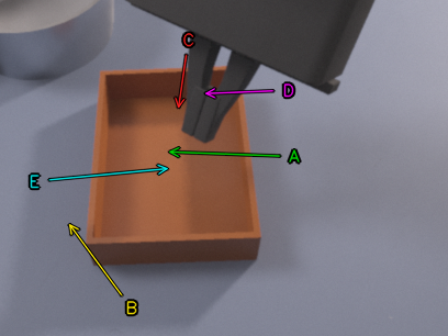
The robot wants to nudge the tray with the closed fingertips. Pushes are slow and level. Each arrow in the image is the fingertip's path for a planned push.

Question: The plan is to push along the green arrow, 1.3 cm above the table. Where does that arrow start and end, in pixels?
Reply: From [279, 155] to [170, 151]

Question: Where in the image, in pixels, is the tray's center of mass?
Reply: [172, 162]

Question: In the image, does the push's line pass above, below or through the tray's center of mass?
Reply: Above it

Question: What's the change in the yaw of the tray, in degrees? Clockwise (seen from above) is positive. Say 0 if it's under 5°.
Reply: -13
